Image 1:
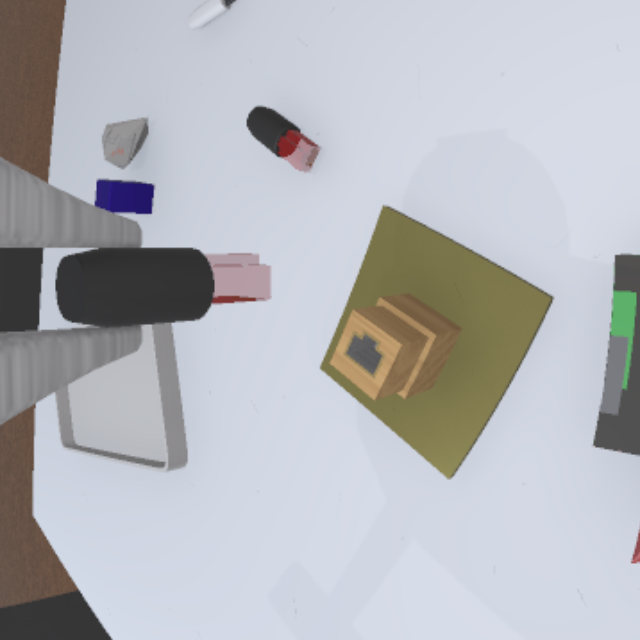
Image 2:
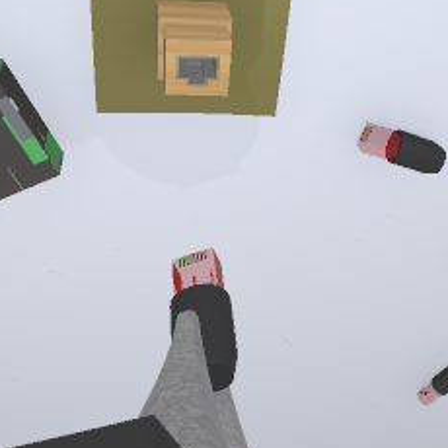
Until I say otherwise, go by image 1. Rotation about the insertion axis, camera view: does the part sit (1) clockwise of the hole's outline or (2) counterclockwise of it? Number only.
2
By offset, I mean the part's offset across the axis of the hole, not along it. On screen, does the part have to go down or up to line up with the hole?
Down
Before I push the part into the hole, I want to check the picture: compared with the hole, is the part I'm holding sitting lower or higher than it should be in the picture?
higher
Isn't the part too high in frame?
Yes
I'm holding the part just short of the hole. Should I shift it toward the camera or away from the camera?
I should shift it away from the camera.
